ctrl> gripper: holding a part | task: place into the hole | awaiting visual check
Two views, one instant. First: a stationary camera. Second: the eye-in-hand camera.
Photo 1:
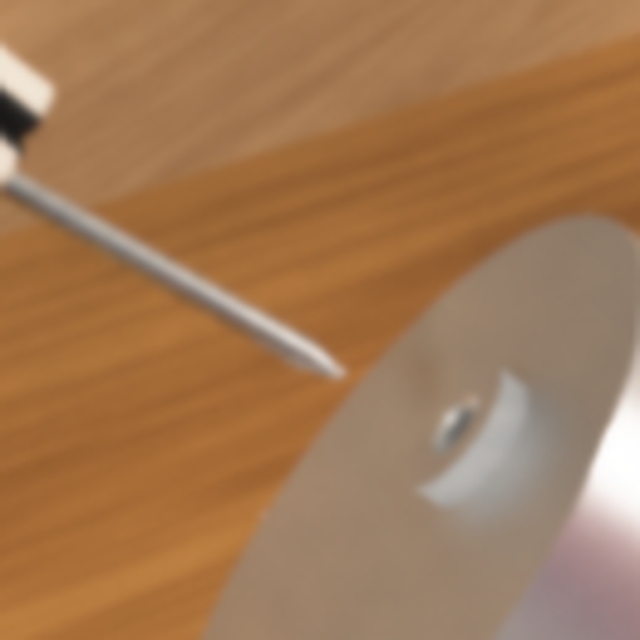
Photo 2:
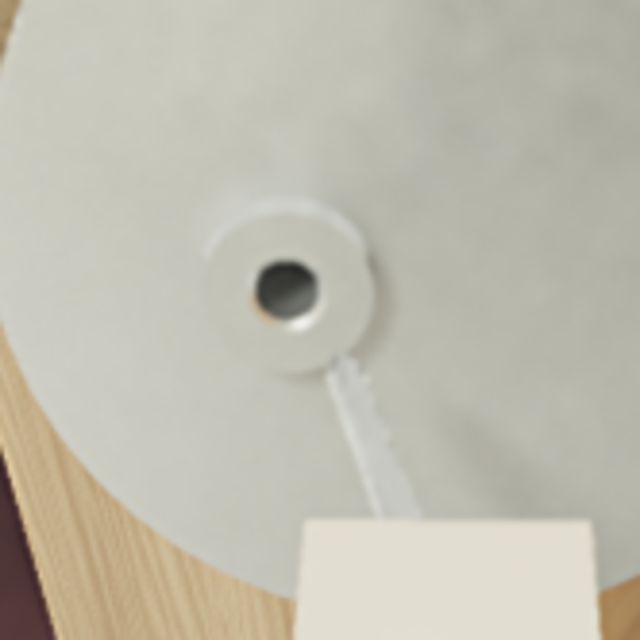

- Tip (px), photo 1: (343, 376)
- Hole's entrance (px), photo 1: (455, 425)
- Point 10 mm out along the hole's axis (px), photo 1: (377, 368)
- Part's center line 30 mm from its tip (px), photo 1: (82, 227)
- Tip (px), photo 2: (337, 352)
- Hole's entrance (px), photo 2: (286, 293)
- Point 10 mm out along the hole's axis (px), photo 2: (284, 343)
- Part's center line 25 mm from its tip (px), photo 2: (391, 495)
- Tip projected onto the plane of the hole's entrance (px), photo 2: (338, 295)
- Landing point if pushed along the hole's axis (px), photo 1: (430, 439)

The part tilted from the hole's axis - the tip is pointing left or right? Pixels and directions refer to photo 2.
Left

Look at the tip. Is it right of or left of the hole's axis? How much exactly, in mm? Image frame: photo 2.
Right, 4.3 mm

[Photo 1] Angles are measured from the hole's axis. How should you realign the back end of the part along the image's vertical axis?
Tilt it up

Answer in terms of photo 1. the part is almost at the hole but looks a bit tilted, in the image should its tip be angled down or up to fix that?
its tip should be angled down.

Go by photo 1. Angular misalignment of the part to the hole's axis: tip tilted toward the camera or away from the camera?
Toward

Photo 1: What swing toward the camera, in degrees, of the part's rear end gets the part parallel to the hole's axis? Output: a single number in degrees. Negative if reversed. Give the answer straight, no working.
7
